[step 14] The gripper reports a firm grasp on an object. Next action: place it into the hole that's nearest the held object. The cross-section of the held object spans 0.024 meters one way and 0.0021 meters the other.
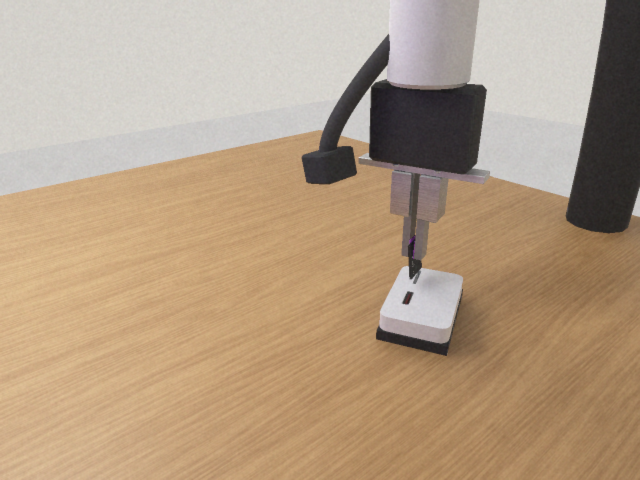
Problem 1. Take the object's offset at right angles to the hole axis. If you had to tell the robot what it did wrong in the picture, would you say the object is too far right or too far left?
I'd say it's too far left.
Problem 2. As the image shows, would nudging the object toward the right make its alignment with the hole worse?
No
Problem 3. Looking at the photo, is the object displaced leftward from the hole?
Yes
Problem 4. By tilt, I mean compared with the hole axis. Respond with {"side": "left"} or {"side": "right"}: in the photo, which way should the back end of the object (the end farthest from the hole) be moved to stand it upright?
{"side": "right"}
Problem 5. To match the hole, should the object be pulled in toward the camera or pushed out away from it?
Pushed out
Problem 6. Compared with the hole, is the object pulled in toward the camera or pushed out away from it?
Pulled in
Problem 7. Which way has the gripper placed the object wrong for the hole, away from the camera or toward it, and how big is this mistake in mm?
Toward the camera, 7 mm.
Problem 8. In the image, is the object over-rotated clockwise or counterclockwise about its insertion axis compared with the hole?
clockwise
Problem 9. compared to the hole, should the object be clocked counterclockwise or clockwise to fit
counterclockwise
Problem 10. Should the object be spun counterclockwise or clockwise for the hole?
Counterclockwise
